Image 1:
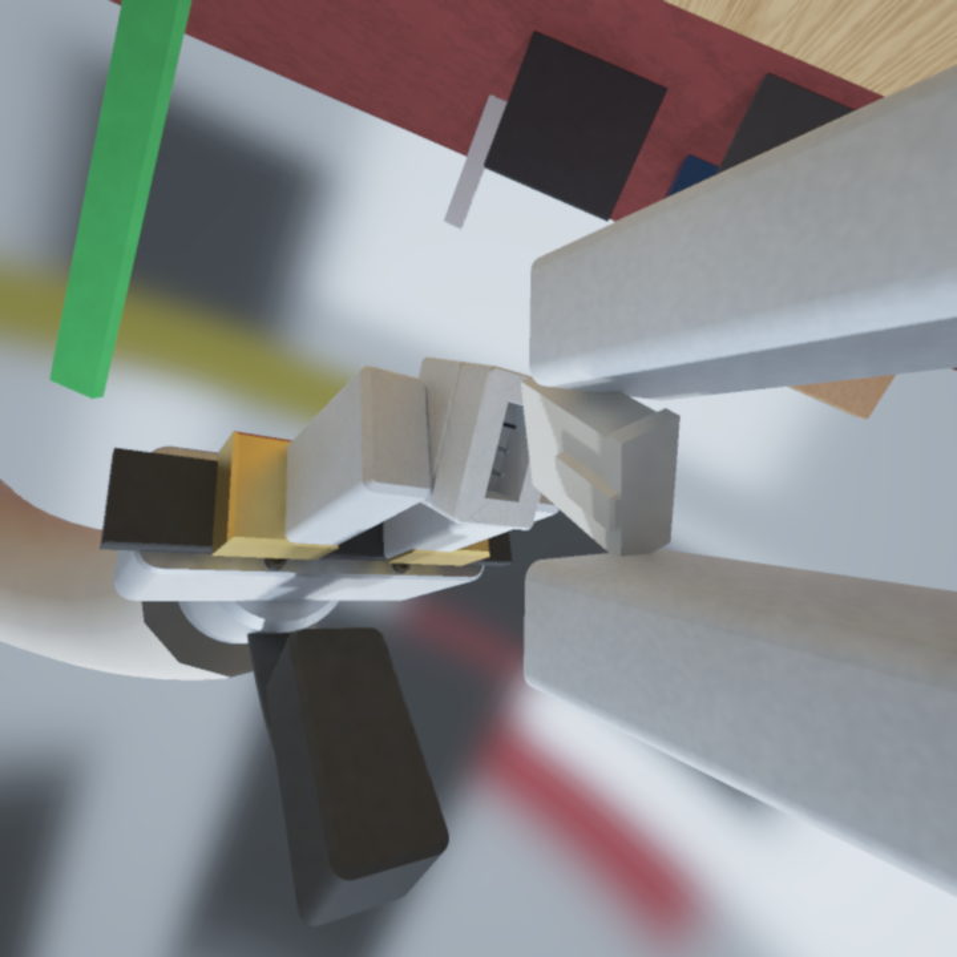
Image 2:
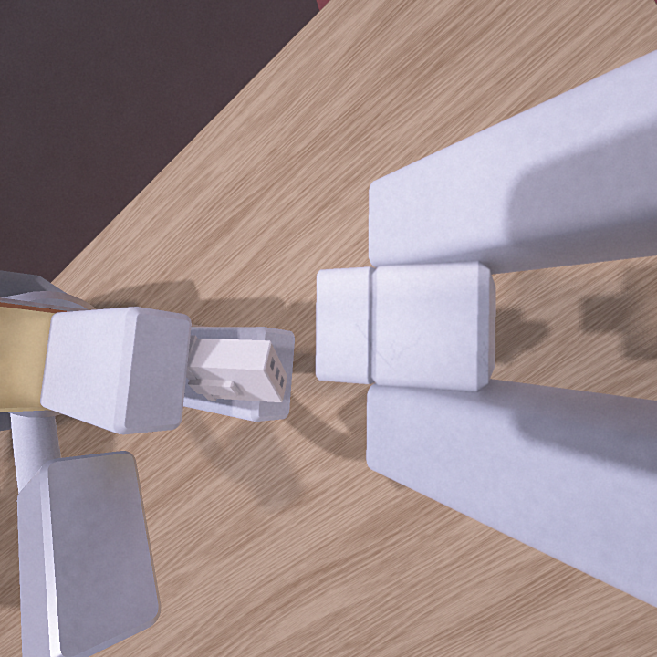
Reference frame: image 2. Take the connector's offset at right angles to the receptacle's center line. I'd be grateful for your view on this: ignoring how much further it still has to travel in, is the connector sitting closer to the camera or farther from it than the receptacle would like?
farther
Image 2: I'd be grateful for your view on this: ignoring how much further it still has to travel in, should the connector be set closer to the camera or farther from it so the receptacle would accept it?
closer
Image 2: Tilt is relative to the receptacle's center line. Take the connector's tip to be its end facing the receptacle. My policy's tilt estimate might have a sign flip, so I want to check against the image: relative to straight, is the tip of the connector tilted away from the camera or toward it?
The tip is tilted away from the camera.
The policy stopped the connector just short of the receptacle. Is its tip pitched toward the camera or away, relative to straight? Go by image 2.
Its tip is pitched away from the camera.
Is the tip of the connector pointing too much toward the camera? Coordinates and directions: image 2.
No
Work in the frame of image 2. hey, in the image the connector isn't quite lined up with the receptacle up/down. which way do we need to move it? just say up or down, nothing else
up
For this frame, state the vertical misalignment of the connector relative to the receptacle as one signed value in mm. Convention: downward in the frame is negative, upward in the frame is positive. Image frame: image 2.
-10 mm
